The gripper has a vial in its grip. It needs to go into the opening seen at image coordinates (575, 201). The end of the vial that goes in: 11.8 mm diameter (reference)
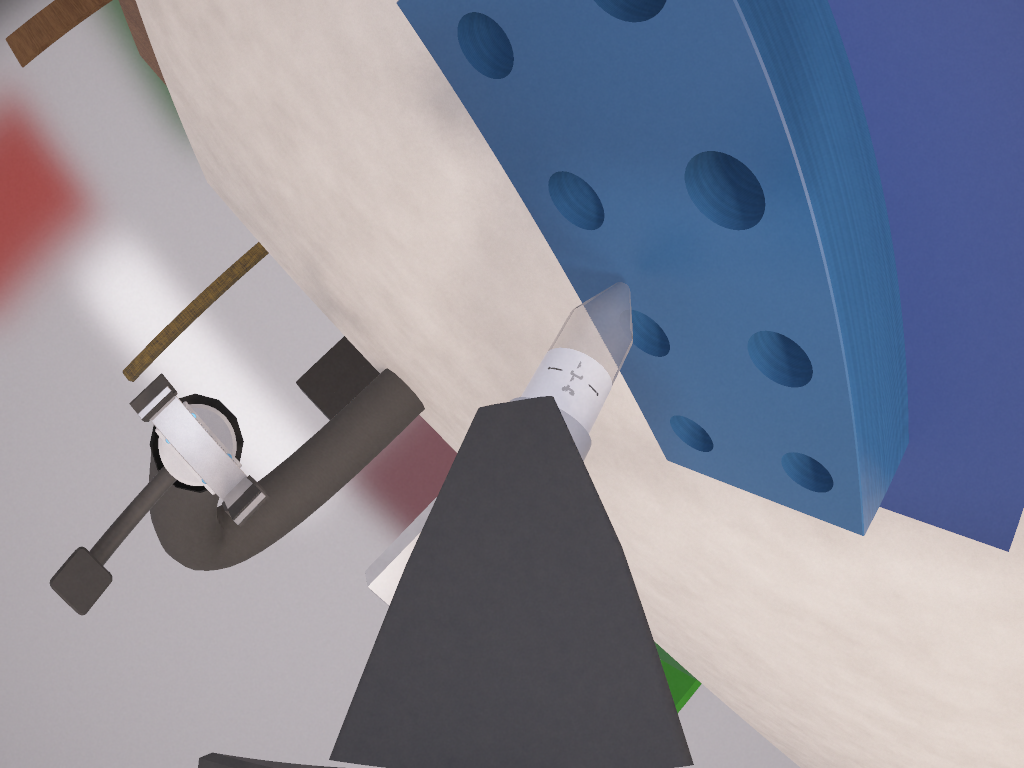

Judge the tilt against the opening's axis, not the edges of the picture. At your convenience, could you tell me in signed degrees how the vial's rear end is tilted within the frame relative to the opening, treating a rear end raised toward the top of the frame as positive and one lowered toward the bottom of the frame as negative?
-10.9°
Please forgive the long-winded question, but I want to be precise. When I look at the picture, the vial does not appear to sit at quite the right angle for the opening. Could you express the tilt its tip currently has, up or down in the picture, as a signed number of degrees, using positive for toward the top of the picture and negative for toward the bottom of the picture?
+10.9°
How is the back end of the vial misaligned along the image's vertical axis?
Tilted down
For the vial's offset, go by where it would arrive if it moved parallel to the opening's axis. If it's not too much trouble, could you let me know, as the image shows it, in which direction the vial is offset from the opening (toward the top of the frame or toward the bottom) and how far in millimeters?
Toward the bottom of the frame, 17.0 mm
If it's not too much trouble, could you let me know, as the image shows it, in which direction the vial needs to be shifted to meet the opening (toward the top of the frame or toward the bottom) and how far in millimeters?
Toward the top of the frame, 17.0 mm
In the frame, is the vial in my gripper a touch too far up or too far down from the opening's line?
down
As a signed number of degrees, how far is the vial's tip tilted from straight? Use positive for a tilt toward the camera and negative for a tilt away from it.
-11.1°
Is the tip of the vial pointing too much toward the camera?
No
